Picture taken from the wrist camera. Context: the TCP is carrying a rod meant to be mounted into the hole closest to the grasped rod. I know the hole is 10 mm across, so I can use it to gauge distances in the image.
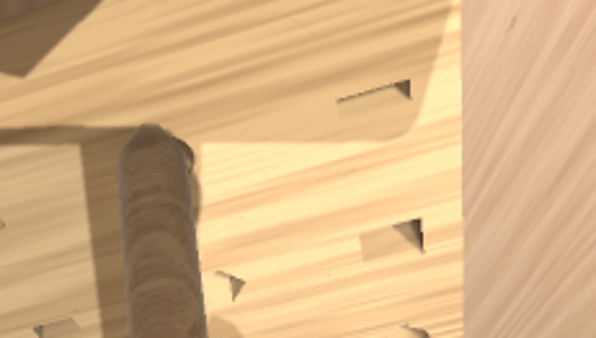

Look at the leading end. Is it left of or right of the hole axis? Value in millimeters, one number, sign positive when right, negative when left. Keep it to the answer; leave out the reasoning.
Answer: -1

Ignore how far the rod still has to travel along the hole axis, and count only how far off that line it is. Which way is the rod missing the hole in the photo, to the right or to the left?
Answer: It's missing it to the left.

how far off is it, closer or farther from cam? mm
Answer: closer, 6 mm

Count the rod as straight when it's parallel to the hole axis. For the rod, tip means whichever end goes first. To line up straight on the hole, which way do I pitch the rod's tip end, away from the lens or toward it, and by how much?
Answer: Toward the lens, 2°

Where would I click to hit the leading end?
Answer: [149, 134]

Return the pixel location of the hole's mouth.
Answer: [160, 161]

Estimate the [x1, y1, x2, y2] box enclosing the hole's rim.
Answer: [126, 135, 194, 186]

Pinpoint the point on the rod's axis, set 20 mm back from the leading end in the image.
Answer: [159, 246]

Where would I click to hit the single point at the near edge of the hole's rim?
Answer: [158, 135]

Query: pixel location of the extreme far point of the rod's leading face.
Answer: [150, 146]

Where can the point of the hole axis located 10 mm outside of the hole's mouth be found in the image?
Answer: [166, 215]

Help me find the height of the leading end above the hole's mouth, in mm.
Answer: 1

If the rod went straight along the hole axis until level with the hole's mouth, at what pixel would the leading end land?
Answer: [149, 130]
